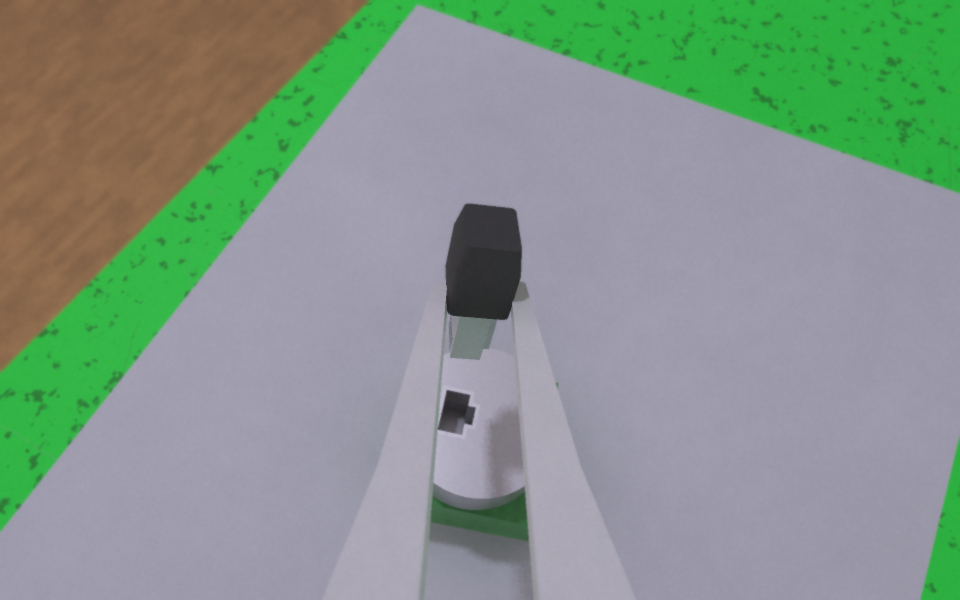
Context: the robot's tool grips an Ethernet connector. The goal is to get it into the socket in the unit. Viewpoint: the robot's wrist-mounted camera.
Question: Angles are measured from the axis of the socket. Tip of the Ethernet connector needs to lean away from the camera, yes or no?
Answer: Yes
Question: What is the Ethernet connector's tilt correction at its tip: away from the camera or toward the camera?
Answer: The tip needs 19° away from the camera.
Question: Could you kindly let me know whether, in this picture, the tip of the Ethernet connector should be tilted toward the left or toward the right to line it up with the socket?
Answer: The tip should be tilted toward the right.
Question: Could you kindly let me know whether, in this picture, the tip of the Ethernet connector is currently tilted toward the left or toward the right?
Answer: The tip is tilted toward the left.
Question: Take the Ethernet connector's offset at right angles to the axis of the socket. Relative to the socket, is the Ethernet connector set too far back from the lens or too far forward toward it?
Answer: Too far back from the lens, 3 mm.
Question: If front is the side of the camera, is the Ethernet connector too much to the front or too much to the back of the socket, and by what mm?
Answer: Too much to the back, 3 mm.
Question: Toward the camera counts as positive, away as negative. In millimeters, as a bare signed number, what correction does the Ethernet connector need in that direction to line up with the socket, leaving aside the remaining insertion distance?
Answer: 3
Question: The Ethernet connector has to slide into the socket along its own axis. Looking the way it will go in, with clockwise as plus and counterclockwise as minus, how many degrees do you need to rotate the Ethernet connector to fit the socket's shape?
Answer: +12°
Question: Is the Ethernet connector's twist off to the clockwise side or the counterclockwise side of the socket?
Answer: counterclockwise
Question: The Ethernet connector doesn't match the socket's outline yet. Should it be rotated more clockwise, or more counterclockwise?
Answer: It should be rotated more clockwise.
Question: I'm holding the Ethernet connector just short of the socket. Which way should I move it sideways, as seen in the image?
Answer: Right.
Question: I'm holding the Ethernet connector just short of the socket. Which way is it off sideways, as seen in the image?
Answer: Left.
